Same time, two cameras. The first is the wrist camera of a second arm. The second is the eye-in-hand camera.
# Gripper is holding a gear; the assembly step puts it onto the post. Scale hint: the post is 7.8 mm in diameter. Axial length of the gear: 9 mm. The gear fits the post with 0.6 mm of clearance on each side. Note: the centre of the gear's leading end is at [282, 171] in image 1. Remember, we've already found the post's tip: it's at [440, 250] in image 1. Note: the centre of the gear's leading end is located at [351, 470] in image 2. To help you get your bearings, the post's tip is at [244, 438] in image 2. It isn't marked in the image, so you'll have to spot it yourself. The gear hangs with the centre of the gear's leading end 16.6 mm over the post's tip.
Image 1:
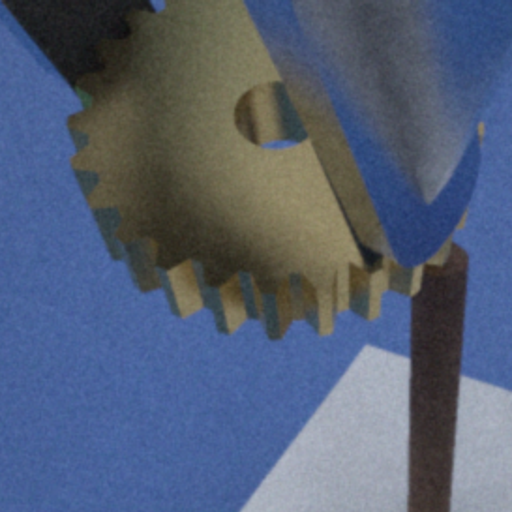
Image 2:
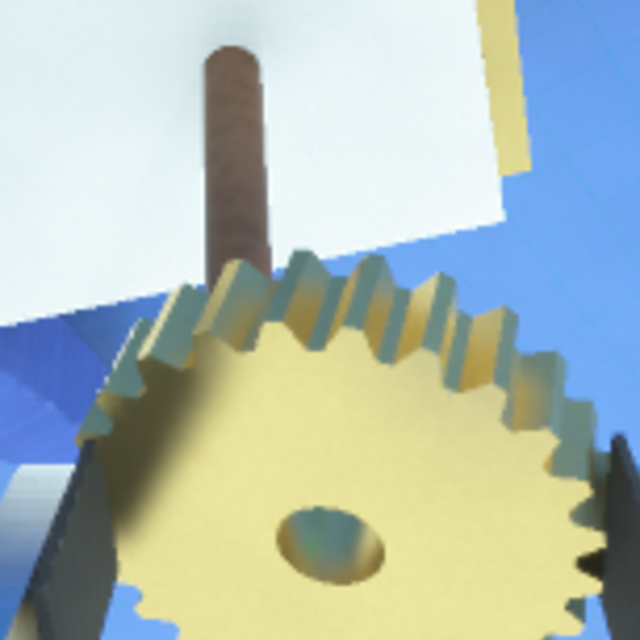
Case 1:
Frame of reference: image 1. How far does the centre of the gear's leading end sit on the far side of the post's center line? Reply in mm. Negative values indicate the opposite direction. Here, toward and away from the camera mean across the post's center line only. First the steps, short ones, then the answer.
Image 1: leading end at [282, 171], post at [440, 250]
Image 2: leading end at [351, 470], post at [244, 438]
Let g be the gap along the axis, d the offset away from image 1's camera, and s the offset to the right in image 1
s ≈ -19.4 mm
In image 1 it looks 8.4 mm out along the axis: 0.81 g + 0.58 d + 0.06 s = 8.4
In image 2 it looks 9.2 mm across the axis (right is positive): 0.69 d - 0.72 s = 9.2
Solving: g = 16.8 mm, d = -6.9 mm
So: -6.9

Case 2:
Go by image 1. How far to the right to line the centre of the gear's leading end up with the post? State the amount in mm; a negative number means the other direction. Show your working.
Leading end at [282, 171], post at [440, 250]
Gap along the axis ≈ 16.6 mm
Pushed straight on, it lands at [294, 287]
Its miss has a component of 147.1 px to the left
Scale that way ≈ 7.59 px/mm
Offset = 147.1 / 7.59 = 19.4 mm
So: 19.4

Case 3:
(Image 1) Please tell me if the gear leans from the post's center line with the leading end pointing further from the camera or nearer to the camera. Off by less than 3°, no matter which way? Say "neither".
Further

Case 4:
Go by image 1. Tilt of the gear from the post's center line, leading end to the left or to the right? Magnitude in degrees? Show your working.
Leading end at [282, 171]
10 mm back along its center line: [276, 109]
If it were straight, that would be at [273, 88]
The difference has a component of 3.9 px to the right
At about 9.4 px/mm, that's 3.9 / 9.4 = 0.4 mm
Its rear end leans asin(0.4 / 10) = 2° that way, so its leading end points to the left
So: Left, 2°
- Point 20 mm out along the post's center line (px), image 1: [446, 109]
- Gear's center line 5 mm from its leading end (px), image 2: [340, 510]
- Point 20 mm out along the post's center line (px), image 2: [249, 605]
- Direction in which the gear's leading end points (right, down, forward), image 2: [0.18, -0.71, 0.68]
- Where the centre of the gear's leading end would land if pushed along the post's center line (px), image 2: [338, 323]
